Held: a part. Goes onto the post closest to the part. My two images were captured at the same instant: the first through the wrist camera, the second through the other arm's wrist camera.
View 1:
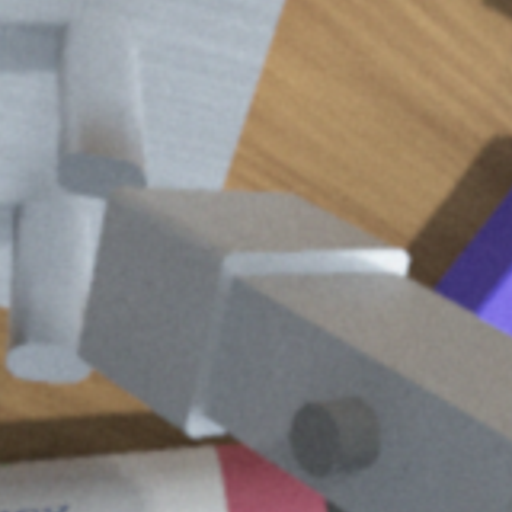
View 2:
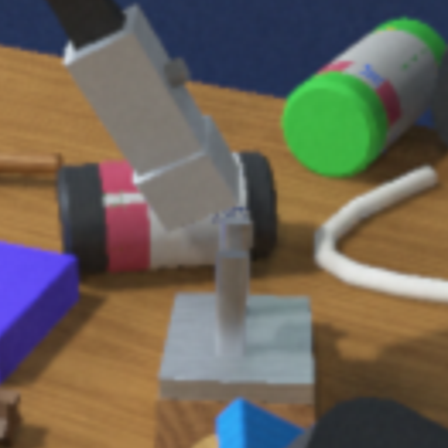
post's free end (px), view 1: [101, 178]
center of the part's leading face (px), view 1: [192, 272]
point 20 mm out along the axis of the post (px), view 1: [106, 307]
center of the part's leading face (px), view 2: [203, 199]
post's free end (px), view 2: [232, 253]
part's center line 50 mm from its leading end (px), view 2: [94, 24]
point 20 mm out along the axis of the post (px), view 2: [234, 172]
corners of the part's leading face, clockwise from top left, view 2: [169, 193], [240, 164], [239, 205], [165, 234]
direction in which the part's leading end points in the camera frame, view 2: [0.48, 0.66, 0.58]
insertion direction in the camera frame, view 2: [0.01, 0.90, 0.44]
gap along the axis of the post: 13 mm
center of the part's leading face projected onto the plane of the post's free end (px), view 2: [202, 253]
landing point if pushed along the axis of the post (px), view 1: [183, 190]

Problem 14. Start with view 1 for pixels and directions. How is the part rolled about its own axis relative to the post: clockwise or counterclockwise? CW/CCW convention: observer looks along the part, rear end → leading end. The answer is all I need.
clockwise

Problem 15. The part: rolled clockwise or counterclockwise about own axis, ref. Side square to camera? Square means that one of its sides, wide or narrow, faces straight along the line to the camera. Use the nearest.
counterclockwise

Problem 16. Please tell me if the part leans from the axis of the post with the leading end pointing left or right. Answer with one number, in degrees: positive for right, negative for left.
-30

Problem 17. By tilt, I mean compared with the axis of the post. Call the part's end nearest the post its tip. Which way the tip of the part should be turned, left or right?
It should be turned to the right.

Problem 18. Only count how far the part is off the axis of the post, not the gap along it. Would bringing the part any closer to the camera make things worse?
No

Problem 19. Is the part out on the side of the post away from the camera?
Yes

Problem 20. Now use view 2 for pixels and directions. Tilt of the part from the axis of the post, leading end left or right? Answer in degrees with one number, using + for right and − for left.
27

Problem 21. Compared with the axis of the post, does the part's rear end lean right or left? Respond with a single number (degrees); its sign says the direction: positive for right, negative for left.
-27

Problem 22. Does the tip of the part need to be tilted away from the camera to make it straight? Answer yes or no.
no

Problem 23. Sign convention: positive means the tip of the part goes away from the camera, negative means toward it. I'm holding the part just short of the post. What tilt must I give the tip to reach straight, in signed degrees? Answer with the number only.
-17
